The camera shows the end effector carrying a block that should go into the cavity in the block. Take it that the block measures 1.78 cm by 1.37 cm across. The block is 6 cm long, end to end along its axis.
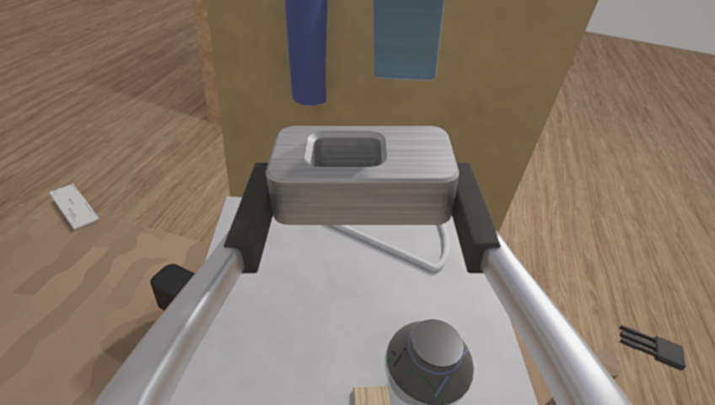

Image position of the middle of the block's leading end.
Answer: [405, 68]

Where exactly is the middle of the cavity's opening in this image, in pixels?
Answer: [346, 147]

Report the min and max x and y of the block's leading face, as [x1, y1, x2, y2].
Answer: [376, 56, 433, 81]

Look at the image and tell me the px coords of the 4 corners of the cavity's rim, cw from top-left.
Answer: [313, 133], [380, 133], [382, 163], [308, 163]

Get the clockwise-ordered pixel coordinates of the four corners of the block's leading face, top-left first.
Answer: [381, 56], [433, 58], [432, 81], [376, 78]

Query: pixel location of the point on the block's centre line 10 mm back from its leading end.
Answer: [407, 36]

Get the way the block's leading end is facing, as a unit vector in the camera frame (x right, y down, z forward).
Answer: [0.03, 0.67, 0.74]

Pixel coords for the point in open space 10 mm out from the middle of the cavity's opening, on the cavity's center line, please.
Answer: [345, 116]

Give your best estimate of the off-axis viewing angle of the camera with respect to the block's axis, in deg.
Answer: 58

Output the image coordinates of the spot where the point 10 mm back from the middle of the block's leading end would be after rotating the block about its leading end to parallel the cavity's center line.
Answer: [407, 33]

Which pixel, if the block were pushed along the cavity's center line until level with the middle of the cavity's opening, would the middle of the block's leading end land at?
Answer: [402, 118]

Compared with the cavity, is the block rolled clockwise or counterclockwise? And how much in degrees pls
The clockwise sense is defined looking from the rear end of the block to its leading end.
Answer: 8 degrees clockwise

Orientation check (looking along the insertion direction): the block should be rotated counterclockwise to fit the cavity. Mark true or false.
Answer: True

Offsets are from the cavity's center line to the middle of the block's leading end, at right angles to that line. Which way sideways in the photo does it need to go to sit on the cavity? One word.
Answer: left

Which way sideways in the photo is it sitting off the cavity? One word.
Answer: right

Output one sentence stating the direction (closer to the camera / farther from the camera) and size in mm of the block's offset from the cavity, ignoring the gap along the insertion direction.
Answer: The block is 18.1 mm farther from the camera.

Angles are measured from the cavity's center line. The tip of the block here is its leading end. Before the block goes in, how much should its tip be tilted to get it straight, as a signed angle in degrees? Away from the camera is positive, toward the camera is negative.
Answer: -9°

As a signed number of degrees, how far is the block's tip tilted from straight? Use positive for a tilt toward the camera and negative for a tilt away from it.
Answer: -9°
